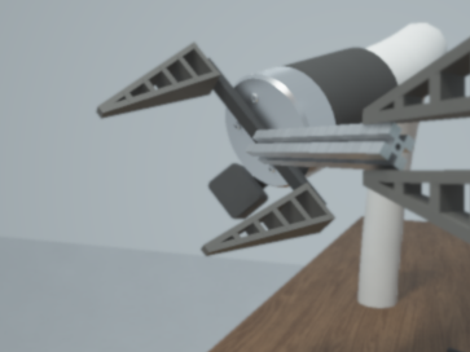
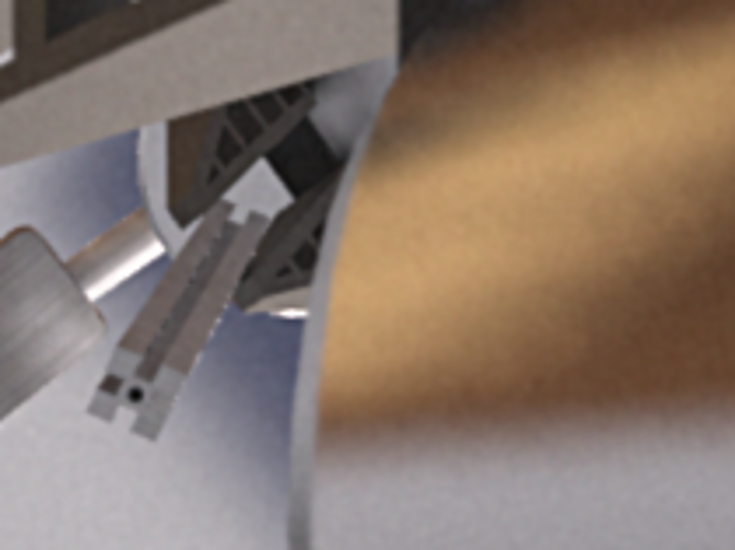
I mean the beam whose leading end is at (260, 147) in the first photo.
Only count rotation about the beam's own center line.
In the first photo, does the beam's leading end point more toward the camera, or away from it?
away
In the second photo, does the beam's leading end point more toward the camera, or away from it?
toward
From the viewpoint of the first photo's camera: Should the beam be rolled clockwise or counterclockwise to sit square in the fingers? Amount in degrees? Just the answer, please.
30° counterclockwise
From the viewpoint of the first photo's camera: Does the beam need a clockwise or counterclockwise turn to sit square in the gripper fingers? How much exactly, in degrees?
30° counterclockwise
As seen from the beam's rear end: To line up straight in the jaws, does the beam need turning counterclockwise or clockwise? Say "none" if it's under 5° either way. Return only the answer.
counterclockwise
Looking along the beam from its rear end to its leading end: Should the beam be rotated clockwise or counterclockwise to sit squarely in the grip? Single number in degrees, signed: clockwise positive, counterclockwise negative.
-30
